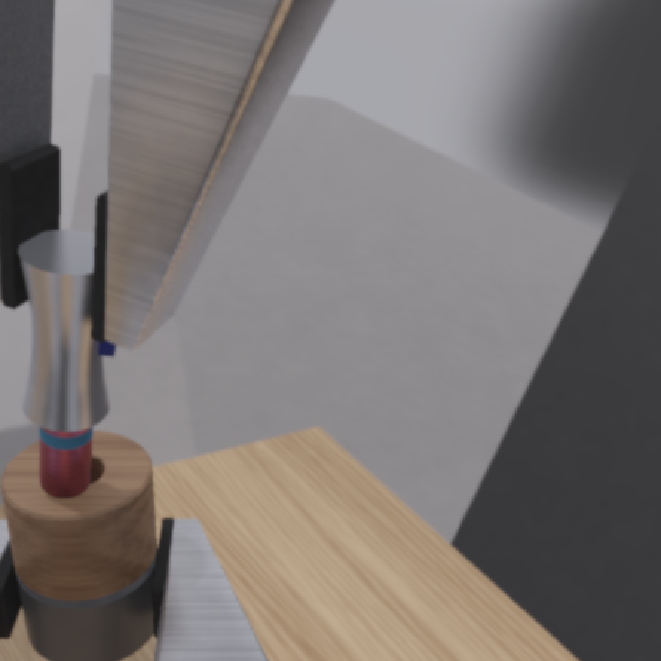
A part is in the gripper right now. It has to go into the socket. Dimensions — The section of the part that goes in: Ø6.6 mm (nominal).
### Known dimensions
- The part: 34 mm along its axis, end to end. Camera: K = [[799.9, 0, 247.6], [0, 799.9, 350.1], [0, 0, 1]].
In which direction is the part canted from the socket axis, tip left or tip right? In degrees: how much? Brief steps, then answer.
Tip at x=65, y=481
30 mm back along its center line: x=68, y=283
If it were straight, that would be at x=37, y=270
The difference has a component of 28.8 px right
At about 9.06 px/mm, that's 28.8 / 9.06 = 3.2 mm
Its back end leans asin(3.2 / 30) = 6° that way, so its tip points left
Answer: Left, 6 deg
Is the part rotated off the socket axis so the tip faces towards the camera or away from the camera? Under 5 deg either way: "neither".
Away
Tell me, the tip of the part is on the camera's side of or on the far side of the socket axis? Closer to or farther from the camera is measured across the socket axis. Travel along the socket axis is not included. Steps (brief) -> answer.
Tip at x=65, y=481, socket at x=77, y=469
Gap along the axis ≈ 0.7 mm
Pushed straight in, it lands at x=65, y=485
Its miss has a component of 13.8 px towards the camera
Scale that way ≈ 4.39 px/mm
Offset = 13.8 / 4.39 = 3.1 mm
Answer: Camera's side
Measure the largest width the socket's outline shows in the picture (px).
55 px
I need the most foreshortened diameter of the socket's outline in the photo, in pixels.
31 px
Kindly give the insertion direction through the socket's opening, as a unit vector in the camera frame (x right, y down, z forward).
[0.00, 0.88, 0.47]
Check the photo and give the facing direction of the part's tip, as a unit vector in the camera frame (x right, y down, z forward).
[-0.14, 0.83, 0.54]
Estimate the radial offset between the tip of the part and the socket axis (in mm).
3.6 mm
